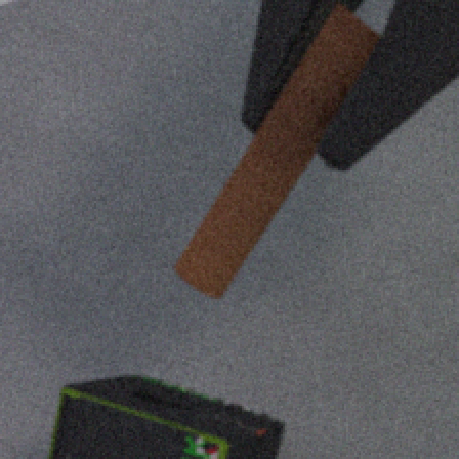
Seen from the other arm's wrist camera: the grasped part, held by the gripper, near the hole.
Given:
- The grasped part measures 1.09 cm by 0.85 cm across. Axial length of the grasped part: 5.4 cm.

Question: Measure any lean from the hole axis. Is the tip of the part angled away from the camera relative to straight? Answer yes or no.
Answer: yes
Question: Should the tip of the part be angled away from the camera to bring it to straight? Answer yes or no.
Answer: no
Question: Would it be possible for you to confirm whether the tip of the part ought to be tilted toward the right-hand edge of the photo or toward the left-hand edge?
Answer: It ought to be tilted toward the right-hand edge.
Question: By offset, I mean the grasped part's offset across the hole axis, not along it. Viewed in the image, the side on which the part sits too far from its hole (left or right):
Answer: Right
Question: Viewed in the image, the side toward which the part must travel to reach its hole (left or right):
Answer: Left
